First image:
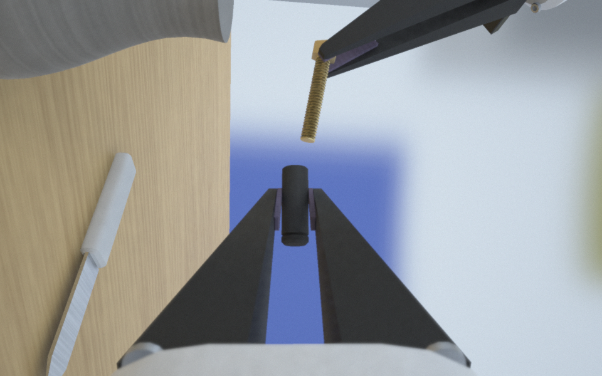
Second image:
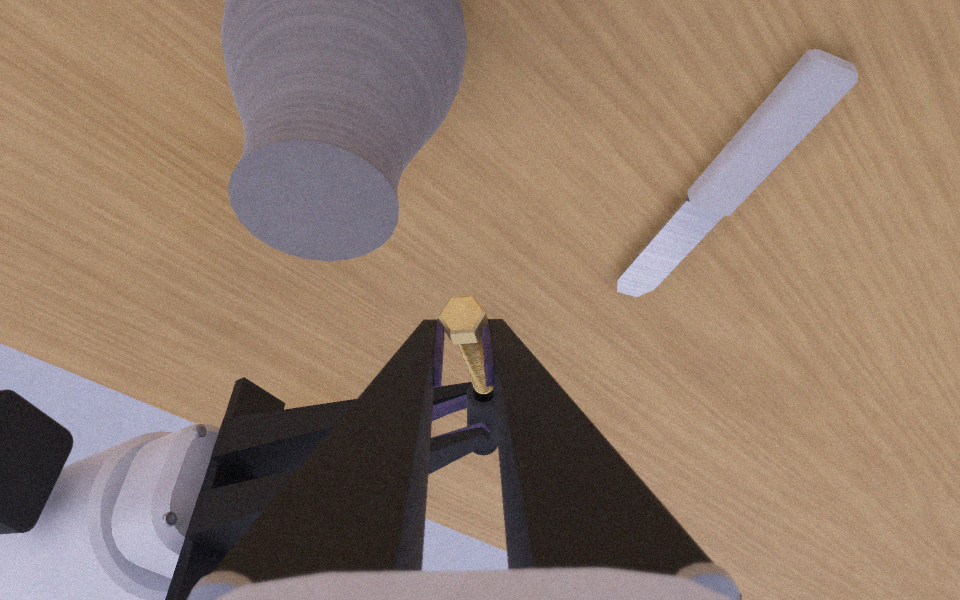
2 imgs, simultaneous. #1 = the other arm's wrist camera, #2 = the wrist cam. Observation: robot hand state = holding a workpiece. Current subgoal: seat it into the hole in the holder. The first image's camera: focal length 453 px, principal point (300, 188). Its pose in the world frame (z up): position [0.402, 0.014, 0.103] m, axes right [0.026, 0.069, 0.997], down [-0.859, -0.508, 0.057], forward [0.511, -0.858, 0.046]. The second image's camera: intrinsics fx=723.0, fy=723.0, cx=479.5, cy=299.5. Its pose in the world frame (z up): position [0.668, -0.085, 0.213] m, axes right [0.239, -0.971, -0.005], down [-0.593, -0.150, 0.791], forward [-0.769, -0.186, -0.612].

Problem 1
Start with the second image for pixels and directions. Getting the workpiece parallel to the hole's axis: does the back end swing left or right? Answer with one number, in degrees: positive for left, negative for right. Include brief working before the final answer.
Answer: Tip at (484, 384)
30 mm back along its center line: (467, 333)
If it were straight, that would be at (484, 313)
The difference has a component of 16.6 px left
At about 4.26 px/mm, that's 16.6 / 4.26 = 3.9 mm
Its back end leans asin(3.9 / 30) = 7° that way, so its tip points right
Final answer: -7
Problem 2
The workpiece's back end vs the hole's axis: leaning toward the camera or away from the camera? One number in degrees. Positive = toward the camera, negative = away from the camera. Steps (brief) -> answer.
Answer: If it were straight, the workpiece would be seen about 34° from end-on
It's seen about 24° from end-on
Its back end leans 34 - 24 = 10° toward the camera, so its tip points away from the camera
Final answer: 10
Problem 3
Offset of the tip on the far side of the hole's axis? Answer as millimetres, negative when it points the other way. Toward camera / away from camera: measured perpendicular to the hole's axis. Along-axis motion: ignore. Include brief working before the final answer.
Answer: The second image: tip at (484, 384), hole at (483, 392)
The first image: tip at (307, 140), hole at (295, 168)
Let g be the gap along the axis, d the offset away from the second image's camera, and s the offset to the right in the second image
s ≈ 0.1 mm
In the second image it looks 2.3 mm out along the axis: 0.54 g + 0.84 d = 2.3
In the first image it looks 10.8 mm out along the axis: 0.94 g + 0.01 d - 0.33 s = 10.8
Solving: g = 11.6 mm, d = -4.7 mm
Final answer: -4.7
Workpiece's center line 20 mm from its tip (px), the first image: (316, 92)
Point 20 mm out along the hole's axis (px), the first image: (295, 120)
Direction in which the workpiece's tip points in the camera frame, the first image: [-0.19, 0.97, -0.17]
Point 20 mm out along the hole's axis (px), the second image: (484, 351)
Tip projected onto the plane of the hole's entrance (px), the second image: (483, 407)
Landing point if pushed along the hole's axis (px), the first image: (307, 169)
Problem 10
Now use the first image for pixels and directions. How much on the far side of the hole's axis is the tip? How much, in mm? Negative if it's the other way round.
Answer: 0.4
